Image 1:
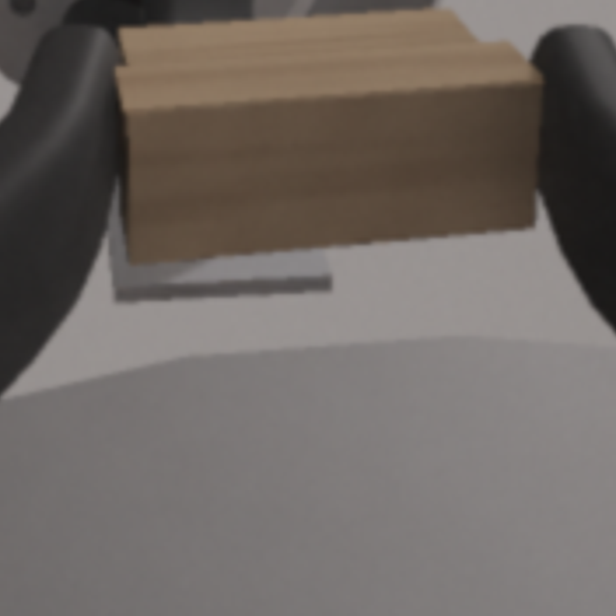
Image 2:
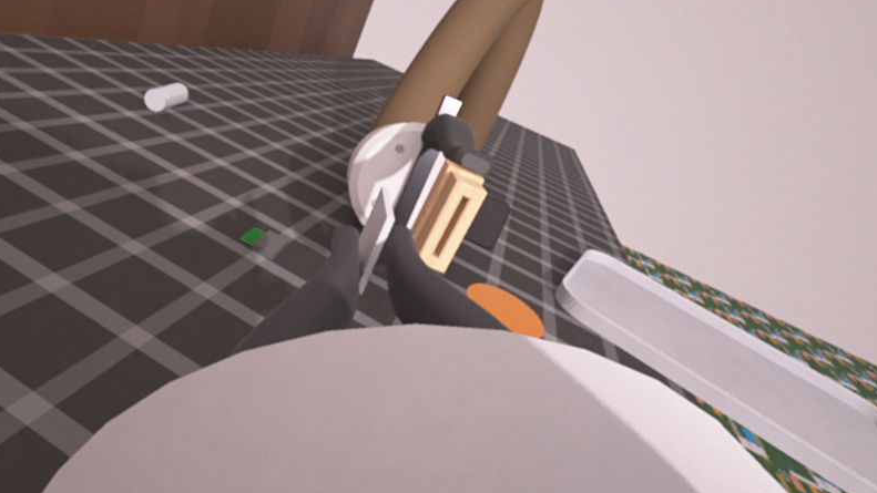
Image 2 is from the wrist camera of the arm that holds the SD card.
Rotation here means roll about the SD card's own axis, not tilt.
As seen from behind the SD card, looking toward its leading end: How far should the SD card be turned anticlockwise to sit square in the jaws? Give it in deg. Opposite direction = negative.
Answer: 21.5
